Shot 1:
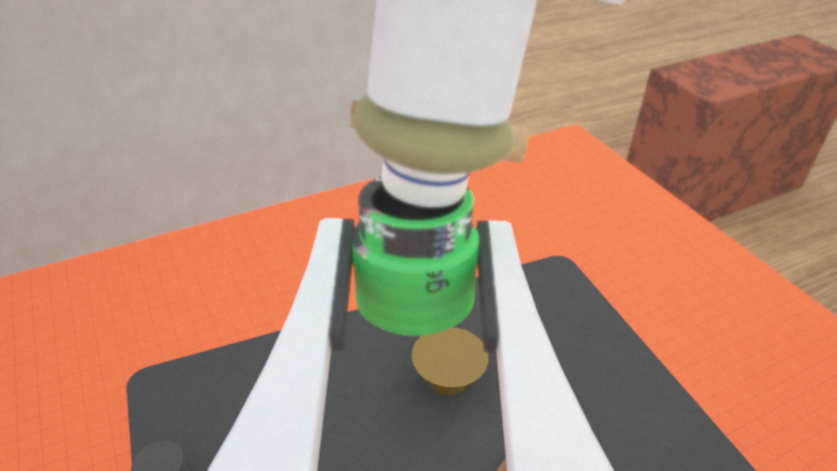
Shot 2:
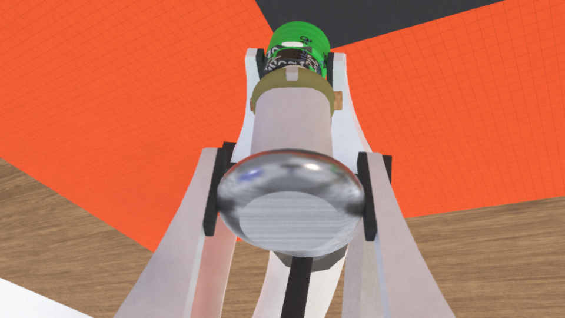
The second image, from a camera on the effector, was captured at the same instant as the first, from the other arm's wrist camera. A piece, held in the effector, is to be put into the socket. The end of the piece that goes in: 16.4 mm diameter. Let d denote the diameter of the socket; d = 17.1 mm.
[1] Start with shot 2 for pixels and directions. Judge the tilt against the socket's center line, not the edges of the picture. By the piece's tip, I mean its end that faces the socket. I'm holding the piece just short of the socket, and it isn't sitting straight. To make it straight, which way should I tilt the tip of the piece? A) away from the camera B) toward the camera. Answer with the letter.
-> B
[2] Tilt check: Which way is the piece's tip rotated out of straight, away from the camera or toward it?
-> The tip is rotated 2° away from the camera.
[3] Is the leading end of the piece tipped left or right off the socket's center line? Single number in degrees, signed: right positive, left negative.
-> -7
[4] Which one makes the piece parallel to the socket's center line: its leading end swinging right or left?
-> right
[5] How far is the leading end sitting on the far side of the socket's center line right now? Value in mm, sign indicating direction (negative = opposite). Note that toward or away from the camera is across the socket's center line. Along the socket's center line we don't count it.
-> -2.0
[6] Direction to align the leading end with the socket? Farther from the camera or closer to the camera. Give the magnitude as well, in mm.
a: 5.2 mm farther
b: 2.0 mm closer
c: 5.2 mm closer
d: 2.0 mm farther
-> d
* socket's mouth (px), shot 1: (416, 195)
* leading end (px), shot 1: (423, 185)
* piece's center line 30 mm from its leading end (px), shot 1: (449, 30)
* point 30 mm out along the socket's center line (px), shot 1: (418, 38)
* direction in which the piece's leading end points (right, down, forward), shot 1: [-0.15, 0.83, 0.54]
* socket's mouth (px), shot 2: (290, 84)
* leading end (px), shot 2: (293, 82)
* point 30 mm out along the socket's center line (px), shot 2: (277, 138)
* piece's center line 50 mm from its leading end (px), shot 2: (291, 183)
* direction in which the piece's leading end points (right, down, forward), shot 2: [0.03, -0.72, 0.69]
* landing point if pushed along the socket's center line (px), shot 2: (294, 80)
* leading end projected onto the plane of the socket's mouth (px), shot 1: (423, 191)
